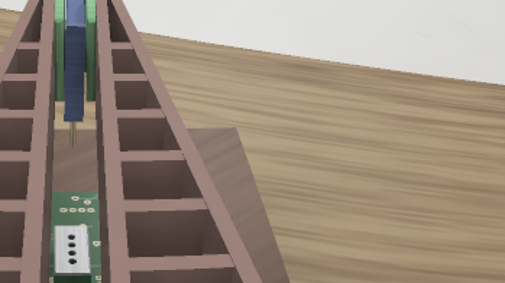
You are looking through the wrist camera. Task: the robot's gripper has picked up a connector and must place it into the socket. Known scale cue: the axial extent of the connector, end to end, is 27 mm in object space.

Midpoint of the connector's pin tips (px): (72, 133)
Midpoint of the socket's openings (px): (71, 248)
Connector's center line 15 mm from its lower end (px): (74, 68)
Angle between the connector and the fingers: 90°
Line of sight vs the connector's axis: 53°

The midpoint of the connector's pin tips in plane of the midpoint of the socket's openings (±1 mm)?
No
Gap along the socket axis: 31.0 mm
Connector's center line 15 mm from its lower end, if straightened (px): (75, 67)
